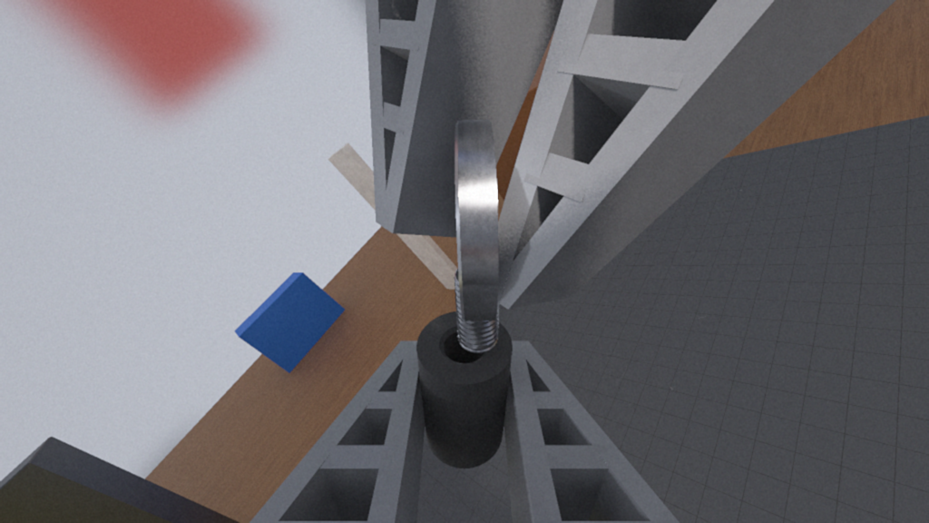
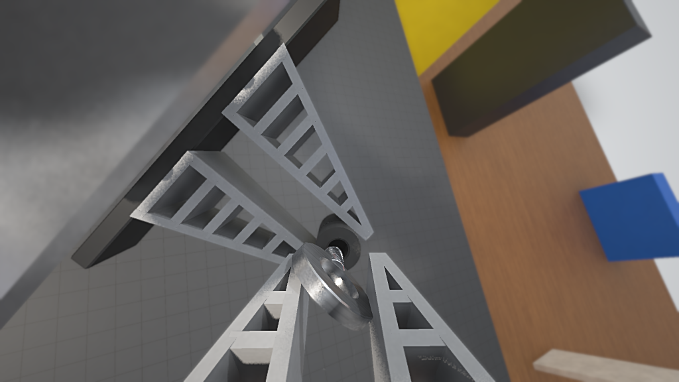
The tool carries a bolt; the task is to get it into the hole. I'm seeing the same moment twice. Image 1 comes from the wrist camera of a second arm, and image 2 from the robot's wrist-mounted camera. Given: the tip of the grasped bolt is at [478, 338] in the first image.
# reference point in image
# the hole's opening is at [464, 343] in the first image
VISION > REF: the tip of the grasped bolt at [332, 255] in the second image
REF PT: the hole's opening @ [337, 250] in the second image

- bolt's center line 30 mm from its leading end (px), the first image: [473, 130]
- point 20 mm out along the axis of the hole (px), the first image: [464, 228]
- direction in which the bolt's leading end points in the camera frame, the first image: [0.04, 0.81, 0.58]
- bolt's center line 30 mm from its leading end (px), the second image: [334, 305]
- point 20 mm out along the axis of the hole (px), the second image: [338, 277]
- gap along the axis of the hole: 1.5 mm
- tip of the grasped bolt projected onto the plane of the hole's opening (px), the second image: [332, 254]
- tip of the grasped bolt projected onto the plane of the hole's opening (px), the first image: [477, 345]
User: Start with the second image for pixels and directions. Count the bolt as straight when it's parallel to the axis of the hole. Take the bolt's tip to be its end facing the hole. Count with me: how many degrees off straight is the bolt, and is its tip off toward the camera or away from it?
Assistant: 2 degrees, away from the camera.
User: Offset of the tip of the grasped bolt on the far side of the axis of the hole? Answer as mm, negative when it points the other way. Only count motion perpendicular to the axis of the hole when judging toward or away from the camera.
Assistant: 1.3
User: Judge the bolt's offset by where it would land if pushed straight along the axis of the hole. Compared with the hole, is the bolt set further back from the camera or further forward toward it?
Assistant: Further back
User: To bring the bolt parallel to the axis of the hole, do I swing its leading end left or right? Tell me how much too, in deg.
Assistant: right, 1 deg
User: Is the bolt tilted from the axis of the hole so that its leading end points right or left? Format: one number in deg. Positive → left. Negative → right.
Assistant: 1
